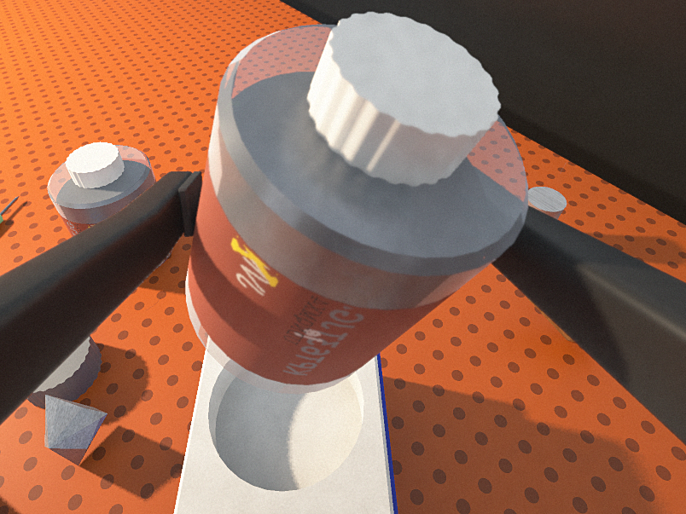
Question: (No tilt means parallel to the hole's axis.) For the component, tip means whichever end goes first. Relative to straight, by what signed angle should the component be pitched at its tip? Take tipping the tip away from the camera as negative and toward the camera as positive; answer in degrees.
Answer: +13°

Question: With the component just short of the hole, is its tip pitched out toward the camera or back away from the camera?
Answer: Back away from the camera

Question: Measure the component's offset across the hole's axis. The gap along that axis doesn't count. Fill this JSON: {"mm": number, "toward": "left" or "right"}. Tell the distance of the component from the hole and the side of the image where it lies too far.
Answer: {"mm": 5, "toward": "right"}

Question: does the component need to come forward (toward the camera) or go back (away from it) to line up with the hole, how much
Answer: forward, 3 mm

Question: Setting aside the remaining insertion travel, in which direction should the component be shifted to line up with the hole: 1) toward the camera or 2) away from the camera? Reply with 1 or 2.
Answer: 1

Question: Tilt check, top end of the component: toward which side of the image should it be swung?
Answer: Left
